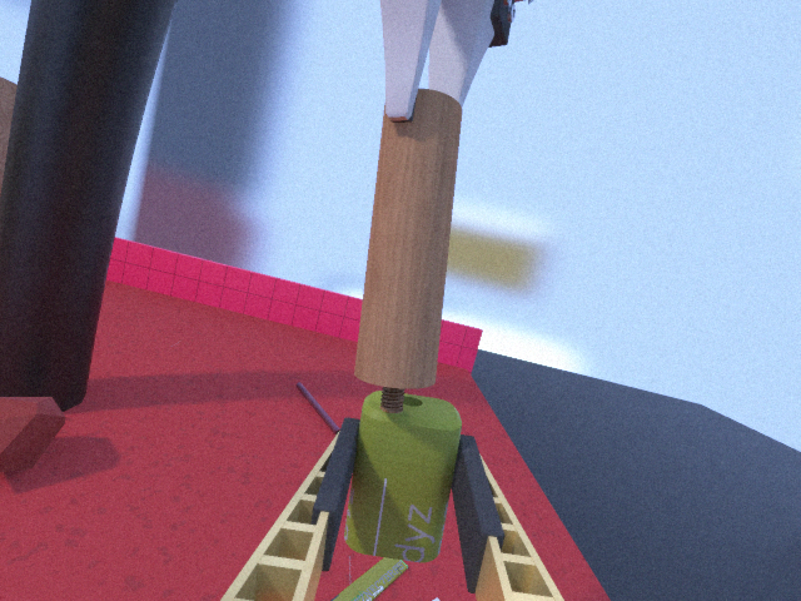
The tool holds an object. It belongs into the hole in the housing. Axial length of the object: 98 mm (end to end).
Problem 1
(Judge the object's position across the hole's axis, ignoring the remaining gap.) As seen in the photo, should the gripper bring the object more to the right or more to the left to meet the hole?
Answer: It should bring it more to the right.
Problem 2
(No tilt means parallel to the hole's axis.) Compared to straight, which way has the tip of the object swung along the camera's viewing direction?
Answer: Toward the camera
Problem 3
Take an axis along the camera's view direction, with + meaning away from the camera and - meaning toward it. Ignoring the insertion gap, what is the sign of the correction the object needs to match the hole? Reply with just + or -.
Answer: +
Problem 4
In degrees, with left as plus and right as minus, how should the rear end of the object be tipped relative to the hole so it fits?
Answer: -2.6°
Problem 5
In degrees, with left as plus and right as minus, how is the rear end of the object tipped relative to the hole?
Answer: +2.6°
